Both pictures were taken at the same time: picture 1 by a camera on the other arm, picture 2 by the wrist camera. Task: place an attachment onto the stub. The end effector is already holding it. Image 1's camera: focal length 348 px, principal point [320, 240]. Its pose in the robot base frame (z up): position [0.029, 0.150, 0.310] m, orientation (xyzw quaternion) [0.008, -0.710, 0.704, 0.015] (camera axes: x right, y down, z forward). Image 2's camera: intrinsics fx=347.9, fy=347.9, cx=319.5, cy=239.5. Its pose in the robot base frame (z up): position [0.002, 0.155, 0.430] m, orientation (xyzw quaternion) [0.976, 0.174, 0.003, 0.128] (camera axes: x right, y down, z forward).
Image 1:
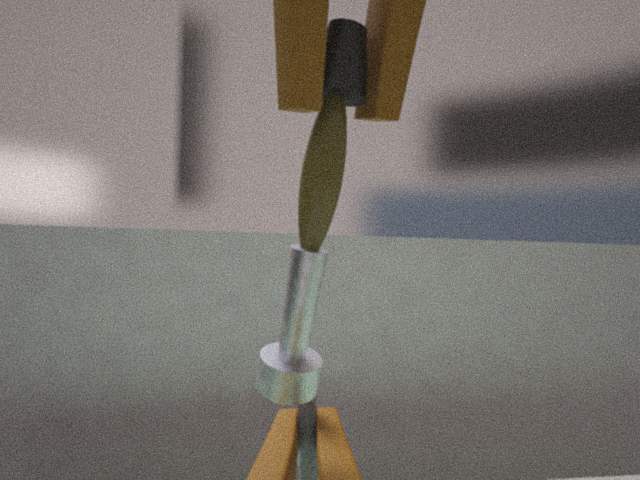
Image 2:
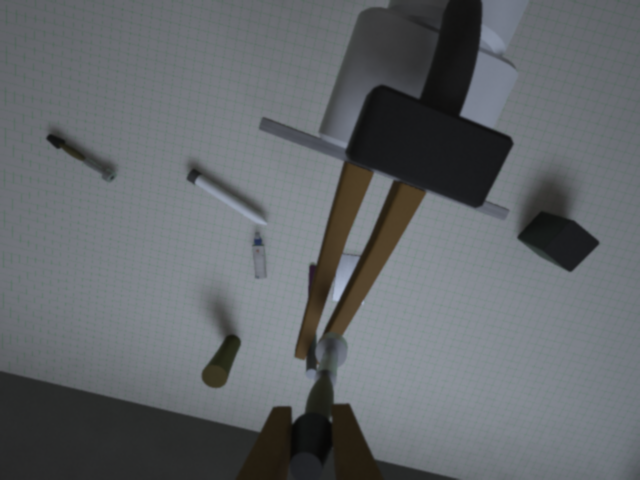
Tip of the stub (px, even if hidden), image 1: [305, 365]
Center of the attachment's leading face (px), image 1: [286, 386]
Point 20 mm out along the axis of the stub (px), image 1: [304, 300]
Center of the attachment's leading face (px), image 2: [332, 346]
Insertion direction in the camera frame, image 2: [-0.02, -0.27, 0.96]
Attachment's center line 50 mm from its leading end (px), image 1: [320, 187]
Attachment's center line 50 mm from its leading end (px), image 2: [321, 399]
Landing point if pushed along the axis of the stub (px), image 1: [286, 395]
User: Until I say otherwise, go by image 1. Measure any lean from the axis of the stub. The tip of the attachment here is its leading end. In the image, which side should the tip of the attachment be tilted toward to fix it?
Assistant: Right
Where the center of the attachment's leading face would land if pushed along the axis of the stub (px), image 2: [332, 344]
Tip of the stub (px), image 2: [311, 374]
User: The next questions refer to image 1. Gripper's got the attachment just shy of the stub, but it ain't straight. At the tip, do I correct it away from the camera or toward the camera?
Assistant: Toward
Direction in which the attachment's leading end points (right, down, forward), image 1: [-0.17, 0.98, 0.14]
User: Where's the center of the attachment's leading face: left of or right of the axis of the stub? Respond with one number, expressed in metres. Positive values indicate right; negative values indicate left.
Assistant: -0.0055
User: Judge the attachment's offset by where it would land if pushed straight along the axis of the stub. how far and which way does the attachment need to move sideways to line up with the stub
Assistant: 5.5 mm right
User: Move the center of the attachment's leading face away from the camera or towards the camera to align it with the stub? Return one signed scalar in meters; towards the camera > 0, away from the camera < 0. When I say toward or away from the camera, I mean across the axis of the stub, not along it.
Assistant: -0.0202
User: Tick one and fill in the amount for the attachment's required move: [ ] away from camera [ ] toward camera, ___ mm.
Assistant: Away from camera, 20.2 mm
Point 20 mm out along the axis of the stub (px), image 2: [311, 401]
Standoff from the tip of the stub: 0.0023 m
